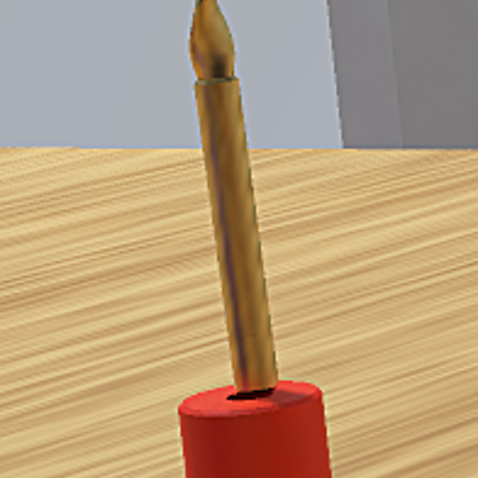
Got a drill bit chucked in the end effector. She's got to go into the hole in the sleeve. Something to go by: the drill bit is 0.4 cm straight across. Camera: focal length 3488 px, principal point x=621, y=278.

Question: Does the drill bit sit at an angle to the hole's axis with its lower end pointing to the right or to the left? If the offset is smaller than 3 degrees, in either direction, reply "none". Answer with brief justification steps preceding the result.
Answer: Lower end at x=257, y=390
30 mm back along its center line: x=213, y=57
If it were straight, that would be at x=219, y=57
The difference has a component of 6.9 px to the left
At about 11.44 px/mm, that's 6.9 / 11.44 = 0.6 mm
Its top leans asin(0.6 / 30) = 1° that way, so its lower end points to the right
So: none

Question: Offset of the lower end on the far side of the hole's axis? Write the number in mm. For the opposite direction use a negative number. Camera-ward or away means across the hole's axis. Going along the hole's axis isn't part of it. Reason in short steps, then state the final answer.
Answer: Lower end at x=257, y=390, hole at x=249, y=395
Gap along the axis ≈ 0.2 mm
Pushed straight in, it lands at x=257, y=393
Its miss has a component of 1.6 px further from the camera
Scale that way ≈ 2.11 px/mm
Offset = 1.6 / 2.11 = 0.8 mm
So: 0.8

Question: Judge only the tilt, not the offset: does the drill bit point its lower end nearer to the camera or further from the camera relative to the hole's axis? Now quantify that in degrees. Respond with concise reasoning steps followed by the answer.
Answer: If it were straight, the drill bit would be seen about 79° from end-on
It's seen about 80° from end-on
Its top leans 80 - 79 = 1° further from the camera, so its lower end points nearer to the camera
So: Nearer, 1 degree
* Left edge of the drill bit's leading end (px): x=235, y=393
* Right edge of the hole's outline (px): x=273, y=392
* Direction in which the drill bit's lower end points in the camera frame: [0.12, 0.98, 0.15]
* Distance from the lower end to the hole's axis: 1.1 mm
